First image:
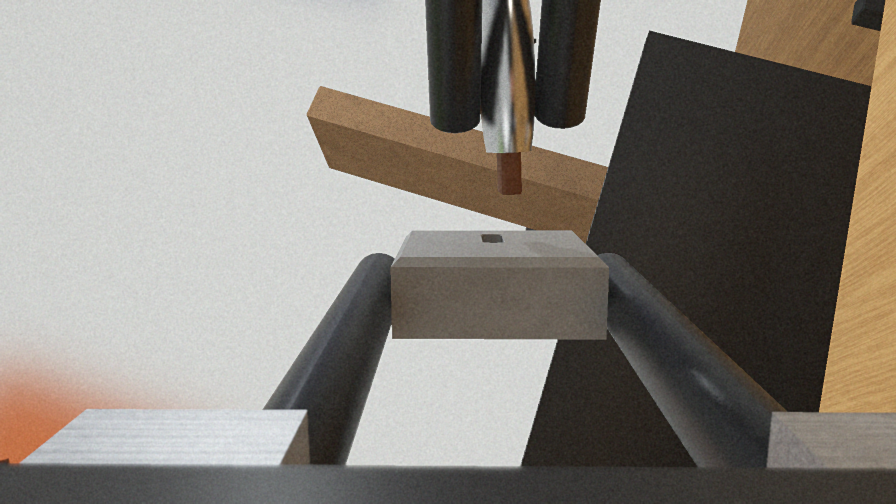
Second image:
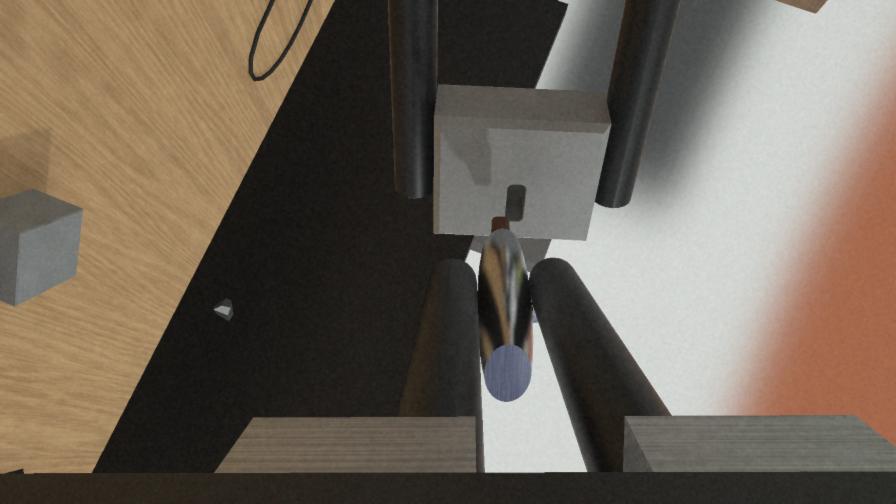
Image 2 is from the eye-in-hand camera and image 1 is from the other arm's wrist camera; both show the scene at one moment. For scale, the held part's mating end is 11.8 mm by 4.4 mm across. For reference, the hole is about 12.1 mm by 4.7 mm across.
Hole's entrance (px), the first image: (492, 238)
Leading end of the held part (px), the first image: (509, 192)
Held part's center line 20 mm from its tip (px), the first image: (507, 101)
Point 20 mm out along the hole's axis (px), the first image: (493, 148)
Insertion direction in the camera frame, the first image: [0.00, 0.98, 0.18]
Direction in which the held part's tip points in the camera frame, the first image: [0.04, 0.98, 0.17]
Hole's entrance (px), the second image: (515, 203)
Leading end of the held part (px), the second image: (499, 233)
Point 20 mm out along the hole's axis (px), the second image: (516, 257)
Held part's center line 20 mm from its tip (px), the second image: (503, 292)
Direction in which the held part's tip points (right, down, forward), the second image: [0.02, -0.70, 0.72]
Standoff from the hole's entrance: 10.1 mm
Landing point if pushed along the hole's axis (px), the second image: (499, 207)
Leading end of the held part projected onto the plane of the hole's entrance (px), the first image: (509, 237)
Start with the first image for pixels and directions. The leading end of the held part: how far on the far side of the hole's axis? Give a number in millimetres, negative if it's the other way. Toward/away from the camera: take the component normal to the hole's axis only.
1.7
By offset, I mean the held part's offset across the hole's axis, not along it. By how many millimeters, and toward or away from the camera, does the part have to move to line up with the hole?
1.7 mm toward the camera.
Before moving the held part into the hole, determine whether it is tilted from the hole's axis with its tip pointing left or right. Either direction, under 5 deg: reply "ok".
ok
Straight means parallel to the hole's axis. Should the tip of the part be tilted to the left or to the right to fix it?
The tip should be tilted to the left.
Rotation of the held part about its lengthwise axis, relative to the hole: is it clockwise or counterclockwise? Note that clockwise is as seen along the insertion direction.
Counterclockwise
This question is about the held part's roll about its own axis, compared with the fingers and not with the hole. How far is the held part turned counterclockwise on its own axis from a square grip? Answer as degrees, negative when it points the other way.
0
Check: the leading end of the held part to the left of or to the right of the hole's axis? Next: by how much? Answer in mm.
3.7 mm right
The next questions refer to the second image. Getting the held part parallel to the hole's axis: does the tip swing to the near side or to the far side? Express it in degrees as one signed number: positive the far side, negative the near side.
1
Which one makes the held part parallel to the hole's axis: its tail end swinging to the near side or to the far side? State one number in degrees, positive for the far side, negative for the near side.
-1
